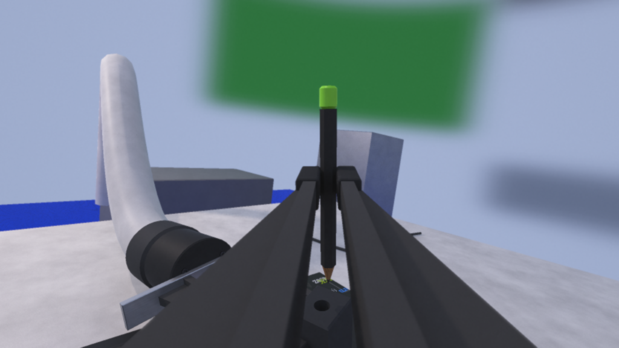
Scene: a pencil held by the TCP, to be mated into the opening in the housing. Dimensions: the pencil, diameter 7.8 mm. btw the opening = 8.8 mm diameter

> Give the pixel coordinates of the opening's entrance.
[321, 305]
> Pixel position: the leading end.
[328, 282]
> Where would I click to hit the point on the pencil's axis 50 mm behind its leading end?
[328, 189]
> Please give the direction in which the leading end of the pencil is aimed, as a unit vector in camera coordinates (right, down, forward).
[0.01, 0.98, 0.22]
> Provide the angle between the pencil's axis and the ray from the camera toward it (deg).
56 deg
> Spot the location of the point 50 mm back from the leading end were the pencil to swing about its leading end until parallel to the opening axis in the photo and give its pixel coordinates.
[328, 189]
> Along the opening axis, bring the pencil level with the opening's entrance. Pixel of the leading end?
[328, 307]
